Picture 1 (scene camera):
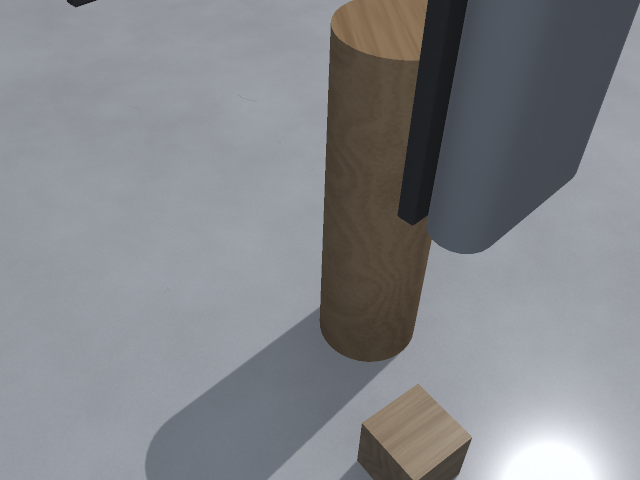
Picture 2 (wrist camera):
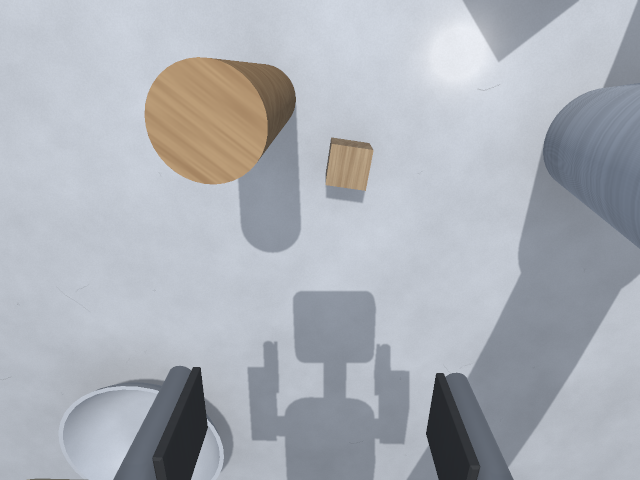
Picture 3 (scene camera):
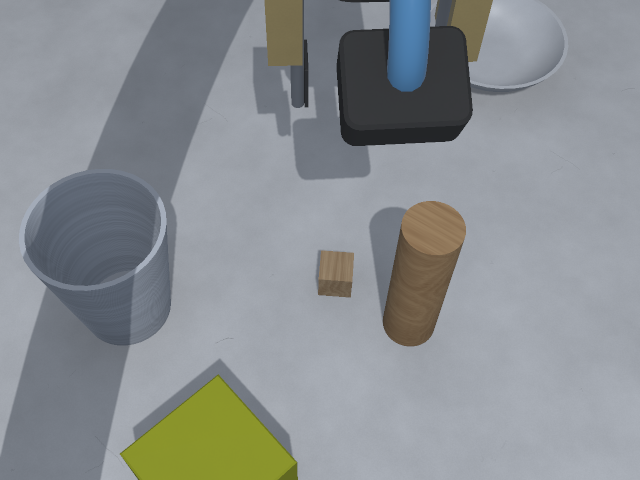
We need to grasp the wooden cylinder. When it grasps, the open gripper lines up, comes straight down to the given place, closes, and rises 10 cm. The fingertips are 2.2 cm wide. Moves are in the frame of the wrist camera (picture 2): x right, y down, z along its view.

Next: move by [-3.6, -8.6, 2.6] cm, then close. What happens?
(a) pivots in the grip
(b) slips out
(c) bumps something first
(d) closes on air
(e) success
e
